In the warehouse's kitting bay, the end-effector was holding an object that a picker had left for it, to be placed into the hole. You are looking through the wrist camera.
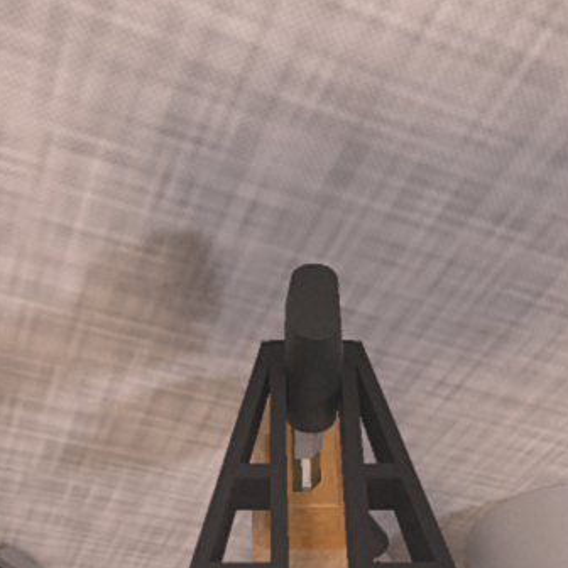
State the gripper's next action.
It's lined up and straight, so slide it straight in.
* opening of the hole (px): [305, 456]
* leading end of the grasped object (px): [307, 424]
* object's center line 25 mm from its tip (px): [314, 320]
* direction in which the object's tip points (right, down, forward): [0.00, 0.63, 0.78]
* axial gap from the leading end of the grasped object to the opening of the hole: 9.5 mm
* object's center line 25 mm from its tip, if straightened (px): [313, 320]
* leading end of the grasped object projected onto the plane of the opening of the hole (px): [305, 457]
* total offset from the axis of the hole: 0.1 mm
